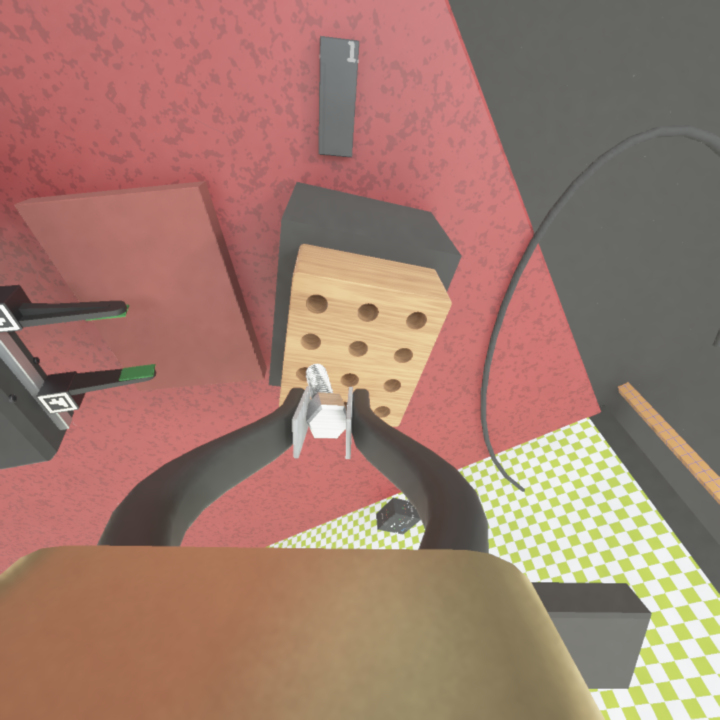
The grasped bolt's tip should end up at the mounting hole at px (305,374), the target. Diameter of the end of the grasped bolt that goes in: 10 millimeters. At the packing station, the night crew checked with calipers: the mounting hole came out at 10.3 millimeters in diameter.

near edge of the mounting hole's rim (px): (306, 367)
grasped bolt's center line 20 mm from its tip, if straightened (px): (313, 401)
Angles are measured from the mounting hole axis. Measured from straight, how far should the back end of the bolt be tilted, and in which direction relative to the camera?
13°, away from the camera
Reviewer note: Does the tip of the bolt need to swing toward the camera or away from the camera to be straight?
The tip needs to swing 13° toward the camera.
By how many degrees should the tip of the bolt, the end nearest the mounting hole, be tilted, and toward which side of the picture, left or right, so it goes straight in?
9° to the right
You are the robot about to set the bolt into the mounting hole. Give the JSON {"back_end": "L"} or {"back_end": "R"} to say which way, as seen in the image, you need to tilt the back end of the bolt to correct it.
{"back_end": "L"}
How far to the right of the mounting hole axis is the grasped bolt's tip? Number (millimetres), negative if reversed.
5.2
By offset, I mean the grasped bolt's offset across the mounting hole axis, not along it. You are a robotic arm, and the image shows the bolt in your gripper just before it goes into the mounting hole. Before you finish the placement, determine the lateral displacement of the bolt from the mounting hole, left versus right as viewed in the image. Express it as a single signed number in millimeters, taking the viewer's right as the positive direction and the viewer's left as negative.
+5.2 mm
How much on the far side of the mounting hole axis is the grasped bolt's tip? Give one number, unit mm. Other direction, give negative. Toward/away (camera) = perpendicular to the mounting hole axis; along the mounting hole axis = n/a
-14.0
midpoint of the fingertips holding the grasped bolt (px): (329, 402)
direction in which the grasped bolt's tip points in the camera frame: [-0.24, -0.45, 0.86]
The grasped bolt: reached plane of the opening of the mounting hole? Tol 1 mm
no
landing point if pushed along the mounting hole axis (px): (317, 355)
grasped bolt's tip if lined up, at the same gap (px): (303, 391)
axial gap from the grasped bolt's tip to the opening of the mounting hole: 13.5 mm
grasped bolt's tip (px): (316, 372)
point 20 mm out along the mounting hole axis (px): (302, 400)
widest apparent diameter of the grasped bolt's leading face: 20 px
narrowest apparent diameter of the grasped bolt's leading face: 17 px
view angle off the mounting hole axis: 42°
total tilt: 16°
